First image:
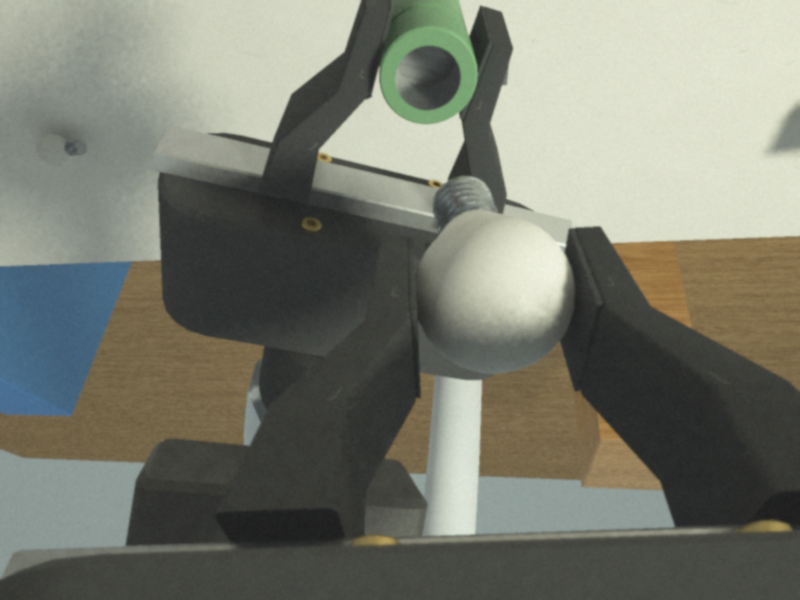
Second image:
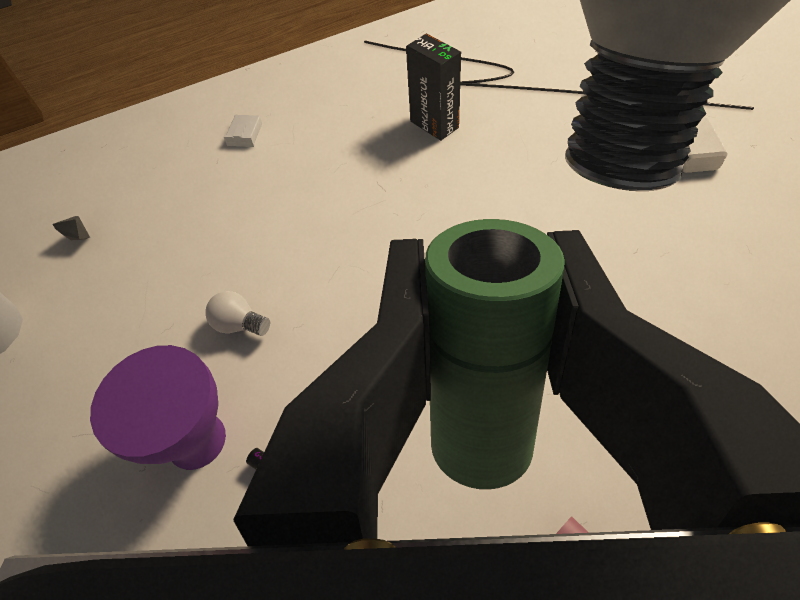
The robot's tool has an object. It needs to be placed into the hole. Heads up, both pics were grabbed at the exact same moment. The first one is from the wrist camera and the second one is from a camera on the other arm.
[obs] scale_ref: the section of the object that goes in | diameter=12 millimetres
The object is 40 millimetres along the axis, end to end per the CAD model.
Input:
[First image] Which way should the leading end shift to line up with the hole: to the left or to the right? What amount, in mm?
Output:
left, 3 mm
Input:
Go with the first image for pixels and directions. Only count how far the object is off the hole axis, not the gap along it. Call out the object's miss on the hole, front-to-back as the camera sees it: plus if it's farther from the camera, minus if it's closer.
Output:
+17 mm
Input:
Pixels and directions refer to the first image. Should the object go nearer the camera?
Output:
Yes
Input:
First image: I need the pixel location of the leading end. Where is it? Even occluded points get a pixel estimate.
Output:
[460, 201]
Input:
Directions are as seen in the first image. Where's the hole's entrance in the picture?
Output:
[428, 79]
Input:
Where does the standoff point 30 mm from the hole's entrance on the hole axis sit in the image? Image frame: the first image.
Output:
[436, 153]
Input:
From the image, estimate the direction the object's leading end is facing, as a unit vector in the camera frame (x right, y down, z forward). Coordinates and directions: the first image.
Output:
[-0.11, -0.68, 0.72]
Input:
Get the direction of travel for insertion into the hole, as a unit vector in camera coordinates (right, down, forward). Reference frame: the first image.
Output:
[-0.01, -0.69, 0.72]
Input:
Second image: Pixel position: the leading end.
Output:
[620, 166]
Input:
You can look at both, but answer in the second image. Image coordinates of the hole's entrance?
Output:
[493, 254]
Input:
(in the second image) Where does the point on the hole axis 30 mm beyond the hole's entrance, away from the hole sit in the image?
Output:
[507, 35]
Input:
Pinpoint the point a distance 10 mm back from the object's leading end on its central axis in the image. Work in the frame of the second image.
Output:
[651, 66]
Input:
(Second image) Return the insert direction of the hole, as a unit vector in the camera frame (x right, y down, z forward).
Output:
[0.05, 0.76, 0.64]
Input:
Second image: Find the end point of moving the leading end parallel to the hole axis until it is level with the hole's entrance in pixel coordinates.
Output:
[588, 313]
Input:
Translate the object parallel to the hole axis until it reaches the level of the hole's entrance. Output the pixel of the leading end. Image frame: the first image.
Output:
[453, 149]
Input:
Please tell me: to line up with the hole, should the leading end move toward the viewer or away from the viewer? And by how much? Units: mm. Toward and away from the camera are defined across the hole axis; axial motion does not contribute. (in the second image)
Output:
away, 10 mm
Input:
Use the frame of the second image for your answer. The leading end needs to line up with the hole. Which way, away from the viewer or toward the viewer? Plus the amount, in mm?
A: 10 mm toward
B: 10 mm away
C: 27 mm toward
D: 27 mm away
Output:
B
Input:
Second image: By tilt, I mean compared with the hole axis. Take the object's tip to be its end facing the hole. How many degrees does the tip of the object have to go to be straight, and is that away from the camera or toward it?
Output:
3°, away from the camera
